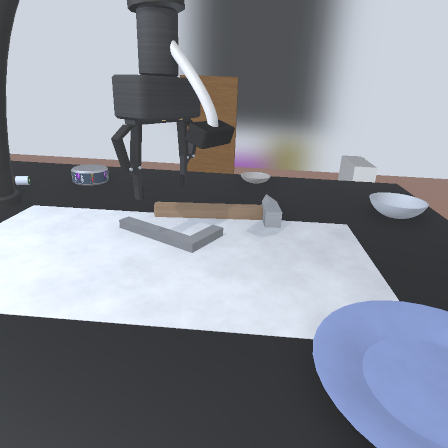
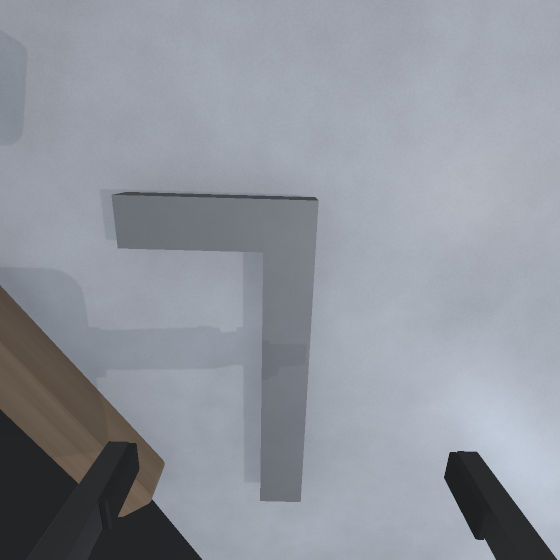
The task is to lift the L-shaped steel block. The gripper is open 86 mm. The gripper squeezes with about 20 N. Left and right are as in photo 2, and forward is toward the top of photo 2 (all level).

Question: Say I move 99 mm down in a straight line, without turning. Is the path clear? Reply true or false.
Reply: false
